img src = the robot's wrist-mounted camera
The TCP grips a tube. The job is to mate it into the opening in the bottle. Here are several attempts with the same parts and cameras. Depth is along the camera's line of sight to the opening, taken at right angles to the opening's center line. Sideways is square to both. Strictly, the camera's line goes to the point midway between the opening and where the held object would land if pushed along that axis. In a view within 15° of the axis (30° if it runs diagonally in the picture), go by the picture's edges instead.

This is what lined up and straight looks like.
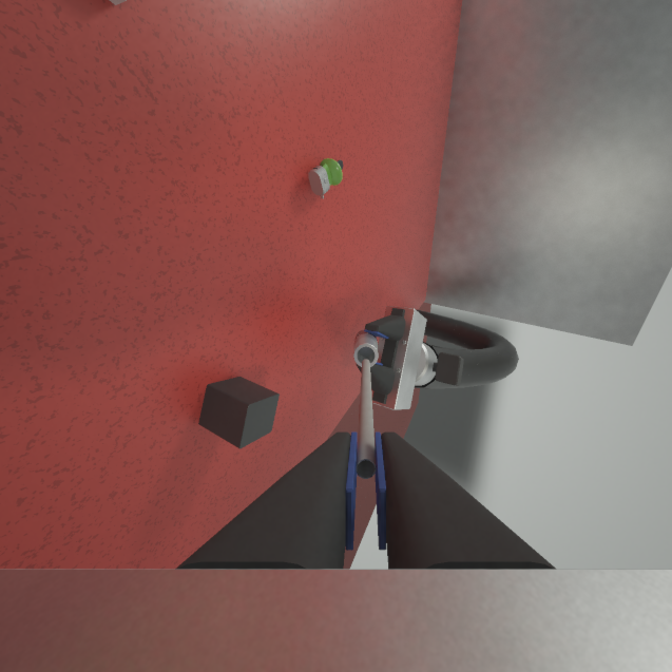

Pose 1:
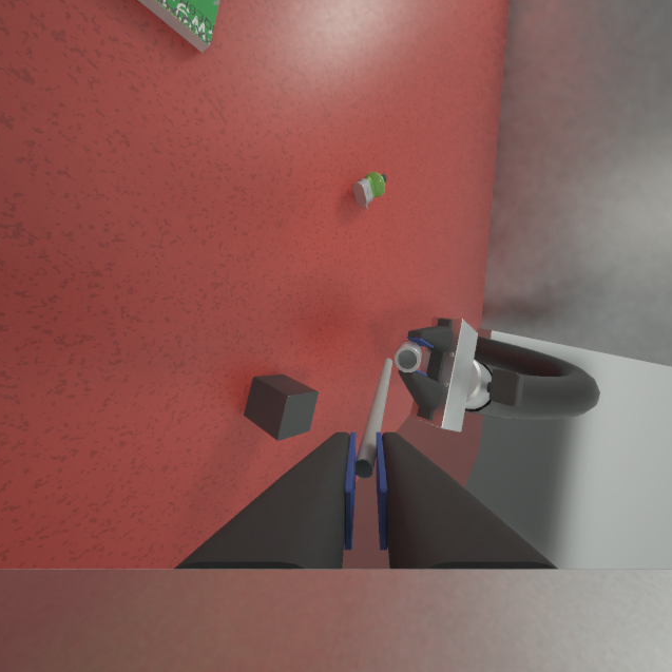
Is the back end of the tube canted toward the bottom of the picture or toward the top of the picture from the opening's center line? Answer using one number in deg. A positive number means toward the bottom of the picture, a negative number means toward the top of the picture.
7

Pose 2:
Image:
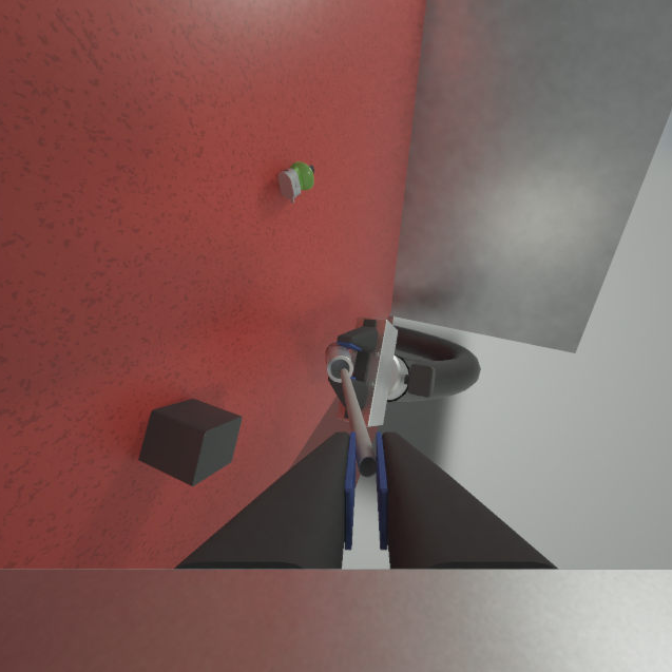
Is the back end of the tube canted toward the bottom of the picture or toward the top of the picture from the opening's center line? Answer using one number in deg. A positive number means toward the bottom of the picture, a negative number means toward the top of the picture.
0
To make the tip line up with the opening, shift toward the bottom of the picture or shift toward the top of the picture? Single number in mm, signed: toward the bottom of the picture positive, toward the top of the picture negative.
-0.8

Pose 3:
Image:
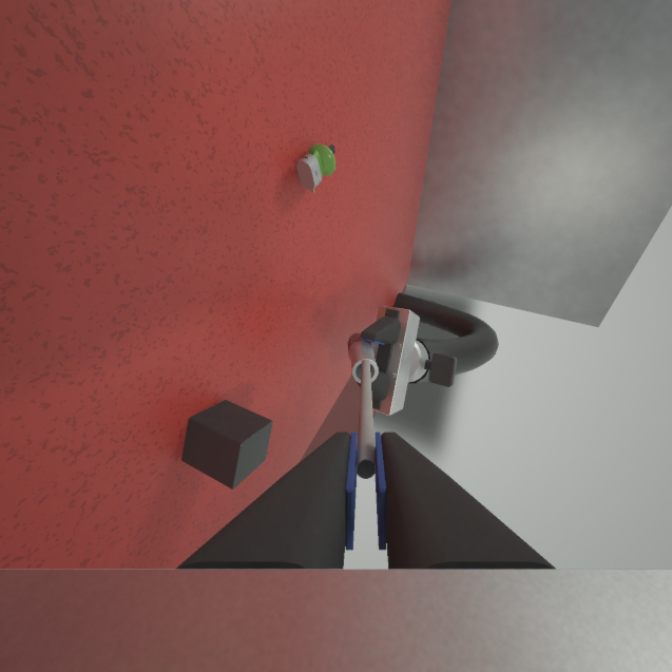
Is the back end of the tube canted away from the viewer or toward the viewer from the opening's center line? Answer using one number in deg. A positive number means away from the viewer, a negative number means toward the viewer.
-7
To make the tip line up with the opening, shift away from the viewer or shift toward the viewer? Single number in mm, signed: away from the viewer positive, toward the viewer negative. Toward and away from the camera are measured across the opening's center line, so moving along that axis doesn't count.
10.2

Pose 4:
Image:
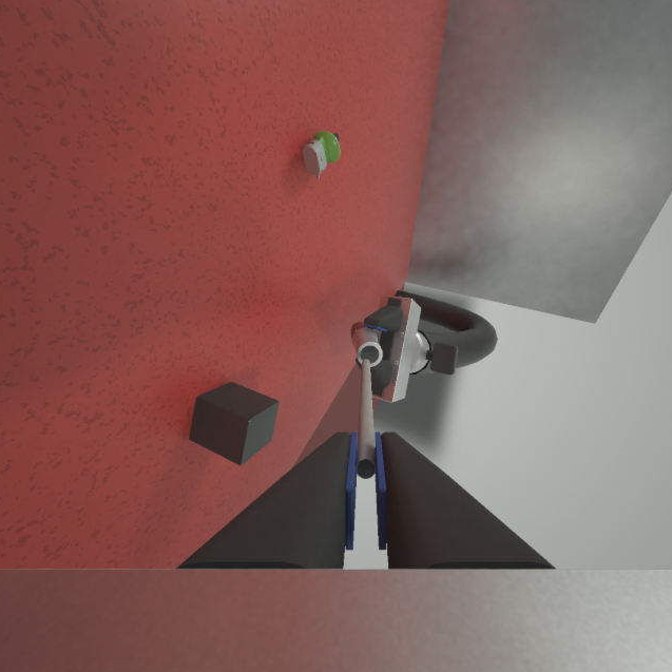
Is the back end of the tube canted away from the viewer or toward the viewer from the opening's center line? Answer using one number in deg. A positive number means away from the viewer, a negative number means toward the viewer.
-7
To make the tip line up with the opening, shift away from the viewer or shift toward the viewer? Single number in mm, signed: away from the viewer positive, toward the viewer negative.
-1.9

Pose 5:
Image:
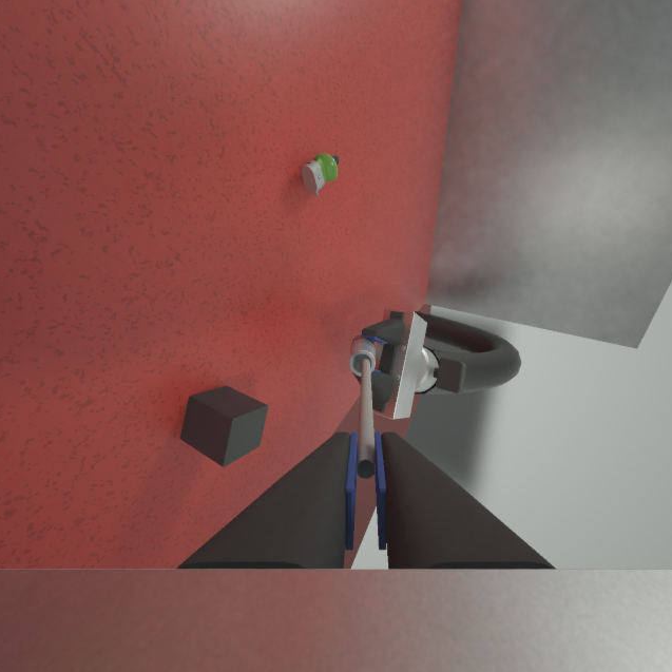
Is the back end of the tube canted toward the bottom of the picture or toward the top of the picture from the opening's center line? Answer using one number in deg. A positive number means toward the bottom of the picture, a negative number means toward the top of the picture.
0
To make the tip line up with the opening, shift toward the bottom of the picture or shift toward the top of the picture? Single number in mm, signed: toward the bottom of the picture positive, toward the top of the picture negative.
2.6

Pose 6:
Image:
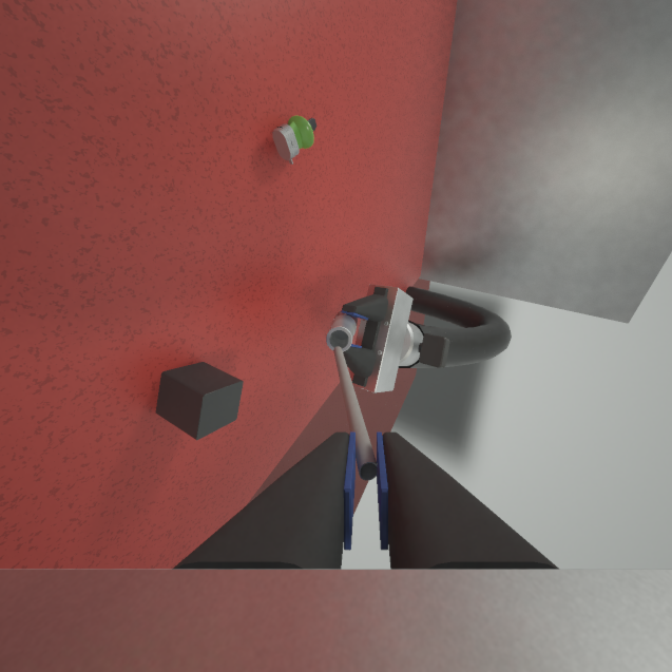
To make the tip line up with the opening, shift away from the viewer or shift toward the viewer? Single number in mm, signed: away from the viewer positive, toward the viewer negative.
-5.7

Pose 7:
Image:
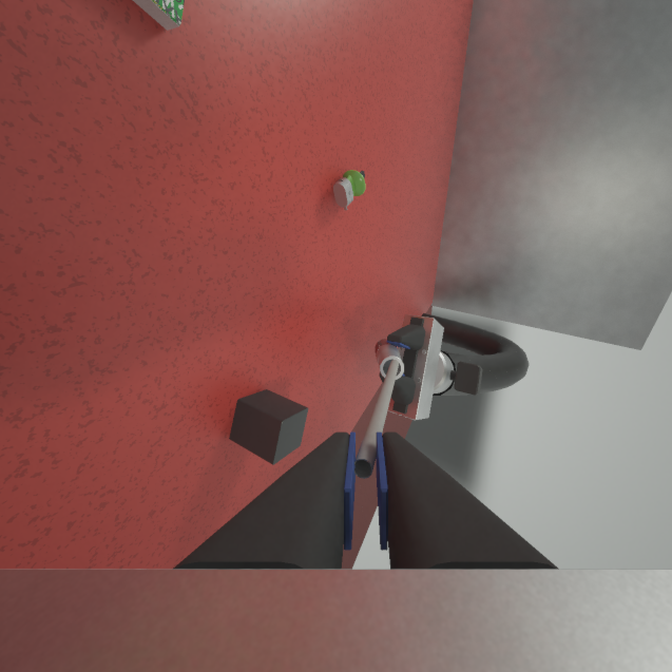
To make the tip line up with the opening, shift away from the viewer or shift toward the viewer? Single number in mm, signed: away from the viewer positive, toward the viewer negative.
11.3
